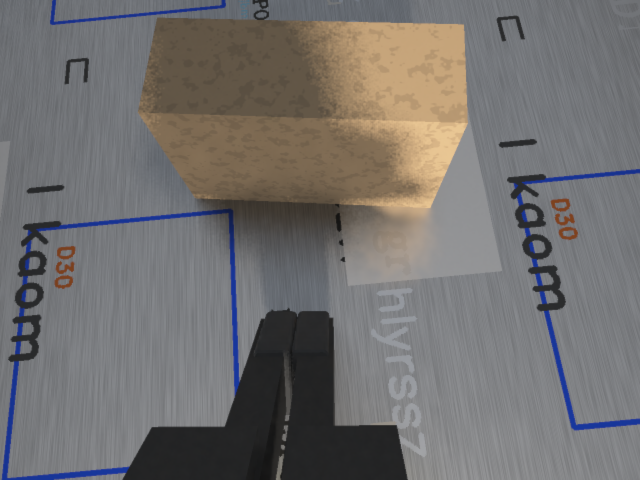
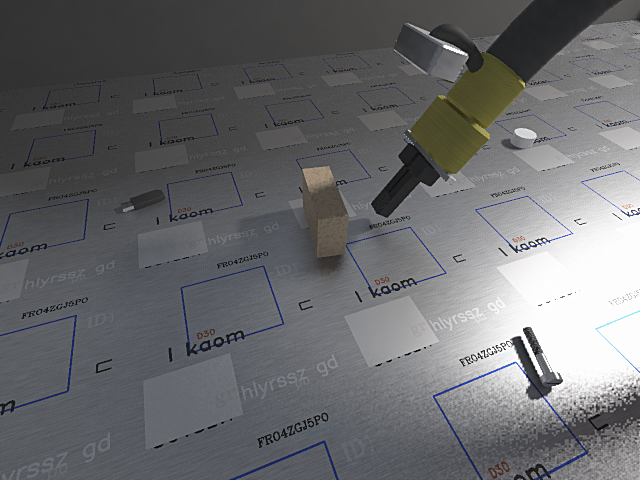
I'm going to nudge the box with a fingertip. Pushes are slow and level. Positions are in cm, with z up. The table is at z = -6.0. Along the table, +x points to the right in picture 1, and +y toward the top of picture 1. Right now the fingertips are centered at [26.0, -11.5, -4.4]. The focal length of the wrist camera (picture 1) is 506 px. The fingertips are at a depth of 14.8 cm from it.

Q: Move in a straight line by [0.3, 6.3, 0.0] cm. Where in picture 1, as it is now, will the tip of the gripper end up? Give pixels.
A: [311, 149]

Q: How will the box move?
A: It slides along with almost no turn.

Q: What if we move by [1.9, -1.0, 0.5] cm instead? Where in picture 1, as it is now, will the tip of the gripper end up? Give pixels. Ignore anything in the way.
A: [364, 374]

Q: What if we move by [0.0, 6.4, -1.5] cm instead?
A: [304, 165]

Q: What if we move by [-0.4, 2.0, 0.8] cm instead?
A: [282, 265]
